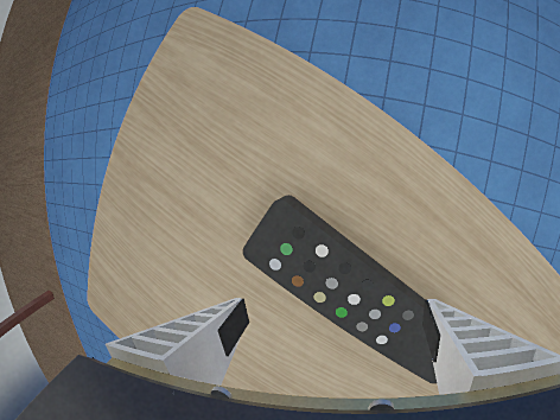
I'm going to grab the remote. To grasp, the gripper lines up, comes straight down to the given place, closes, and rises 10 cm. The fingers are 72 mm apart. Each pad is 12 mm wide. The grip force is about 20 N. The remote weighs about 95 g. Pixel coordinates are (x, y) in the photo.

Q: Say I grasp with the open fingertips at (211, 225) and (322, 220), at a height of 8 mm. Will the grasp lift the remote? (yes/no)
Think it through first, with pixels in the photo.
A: Way in: a finger hits the remote at (321, 229).
Answer: no
